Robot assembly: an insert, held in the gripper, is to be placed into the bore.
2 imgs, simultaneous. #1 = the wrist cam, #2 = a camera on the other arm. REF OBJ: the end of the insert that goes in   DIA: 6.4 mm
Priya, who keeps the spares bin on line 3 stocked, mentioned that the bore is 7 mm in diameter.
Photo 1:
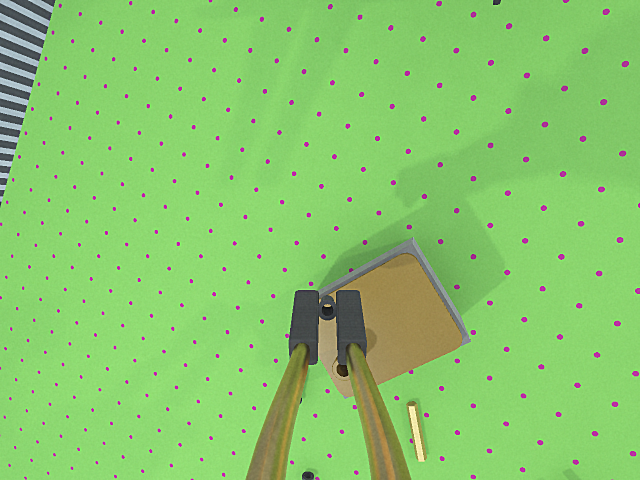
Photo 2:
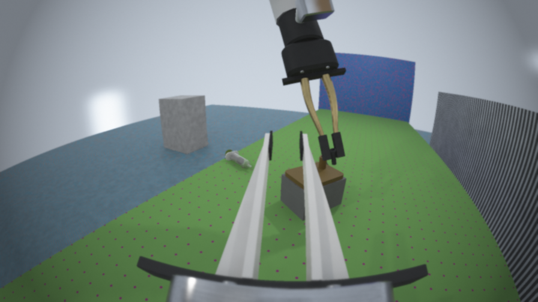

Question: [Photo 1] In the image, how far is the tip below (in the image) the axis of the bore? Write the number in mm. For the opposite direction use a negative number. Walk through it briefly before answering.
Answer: Tip at [327, 301], bore at [343, 369]
Gap along the axis ≈ 4.2 mm
Pushed straight in, it lands at [329, 299]
Its miss has a component of 68.9 px up in the image
Scale that way ≈ 2.01 px/mm
Offset = 68.9 / 2.01 = 34.3 mm
Answer: -34.3
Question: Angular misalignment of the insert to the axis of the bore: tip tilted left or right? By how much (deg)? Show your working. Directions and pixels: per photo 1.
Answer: Tip at [327, 301]
20 mm back along its center line: [327, 309]
If it were straight, that would be at [316, 313]
The difference has a component of 11.1 px right
At about 2.31 px/mm, that's 11.1 / 2.31 = 4.8 mm
Its back end leans asin(4.8 / 20) = 14° that way, so its tip points left
Answer: left, 14°
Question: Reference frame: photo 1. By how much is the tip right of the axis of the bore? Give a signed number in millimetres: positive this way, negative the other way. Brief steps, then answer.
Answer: Tip at [327, 301], bore at [343, 369]
Gap along the axis ≈ 4.2 mm
Pushed straight in, it lands at [329, 299]
Its miss has a component of 14.1 px left
Scale that way ≈ 2.02 px/mm
Offset = 14.1 / 2.02 = 7.0 mm
Answer: -7.0
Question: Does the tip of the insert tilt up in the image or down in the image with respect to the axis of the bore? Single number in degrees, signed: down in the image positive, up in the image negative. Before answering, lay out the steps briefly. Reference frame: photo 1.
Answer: Tip at [327, 301]
20 mm back along its center line: [327, 309]
If it were straight, that would be at [316, 313]
The difference has a component of 4.1 px up in the image
At about 2.34 px/mm, that's 4.1 / 2.34 = 1.8 mm
Its back end leans asin(1.8 / 20) = 5° that way, so its tip points down in the image
Answer: 5
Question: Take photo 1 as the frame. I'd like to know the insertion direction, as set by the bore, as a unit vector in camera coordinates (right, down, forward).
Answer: [0.26, -0.08, 0.96]
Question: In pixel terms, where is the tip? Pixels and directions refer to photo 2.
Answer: [334, 163]
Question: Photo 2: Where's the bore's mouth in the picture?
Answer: [323, 156]
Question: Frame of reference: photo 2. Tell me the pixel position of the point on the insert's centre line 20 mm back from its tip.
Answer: [332, 150]
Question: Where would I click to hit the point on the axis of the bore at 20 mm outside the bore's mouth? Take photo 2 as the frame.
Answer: [324, 143]
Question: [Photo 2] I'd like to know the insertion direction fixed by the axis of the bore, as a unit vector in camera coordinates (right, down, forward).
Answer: [-0.02, 0.94, 0.34]
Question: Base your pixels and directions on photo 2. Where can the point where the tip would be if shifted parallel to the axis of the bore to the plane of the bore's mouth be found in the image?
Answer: [333, 166]
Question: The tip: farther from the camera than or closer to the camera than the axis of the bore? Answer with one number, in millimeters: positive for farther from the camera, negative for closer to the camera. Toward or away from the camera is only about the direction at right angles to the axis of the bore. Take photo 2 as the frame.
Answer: -31.1
